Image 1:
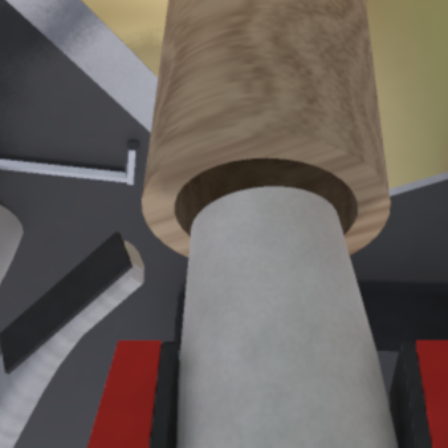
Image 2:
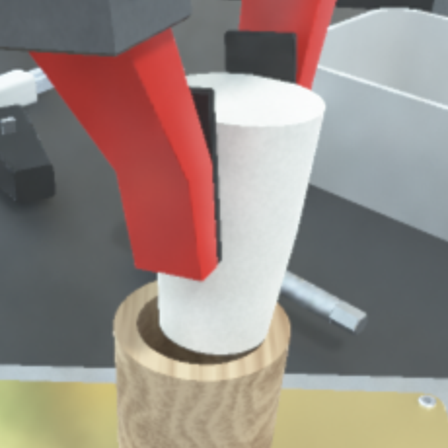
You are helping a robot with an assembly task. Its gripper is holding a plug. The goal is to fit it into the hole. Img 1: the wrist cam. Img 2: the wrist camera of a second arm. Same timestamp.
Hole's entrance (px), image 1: (266, 213)

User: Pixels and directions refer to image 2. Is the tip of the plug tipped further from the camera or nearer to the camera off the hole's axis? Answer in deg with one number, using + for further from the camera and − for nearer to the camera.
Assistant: -4

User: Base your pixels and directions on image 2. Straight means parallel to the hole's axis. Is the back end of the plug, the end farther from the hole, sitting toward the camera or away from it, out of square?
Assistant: Away from it

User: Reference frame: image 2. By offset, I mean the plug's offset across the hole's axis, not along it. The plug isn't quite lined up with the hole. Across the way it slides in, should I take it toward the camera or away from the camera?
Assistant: away
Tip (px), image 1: (265, 229)
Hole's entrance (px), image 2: (201, 323)
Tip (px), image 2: (213, 323)
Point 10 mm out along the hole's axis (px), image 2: (204, 281)
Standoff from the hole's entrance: 1.1 mm

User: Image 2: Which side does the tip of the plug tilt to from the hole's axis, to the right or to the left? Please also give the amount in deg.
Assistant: 2° left

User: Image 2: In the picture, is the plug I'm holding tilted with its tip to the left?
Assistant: Yes
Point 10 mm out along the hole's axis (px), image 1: (265, 274)
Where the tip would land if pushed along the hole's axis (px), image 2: (213, 327)
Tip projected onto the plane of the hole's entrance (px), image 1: (265, 223)
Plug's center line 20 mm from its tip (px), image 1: (277, 359)

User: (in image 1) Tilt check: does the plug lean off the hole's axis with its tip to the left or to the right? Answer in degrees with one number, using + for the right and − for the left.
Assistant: -5

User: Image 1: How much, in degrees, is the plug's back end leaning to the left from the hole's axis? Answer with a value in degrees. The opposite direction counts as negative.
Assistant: -5
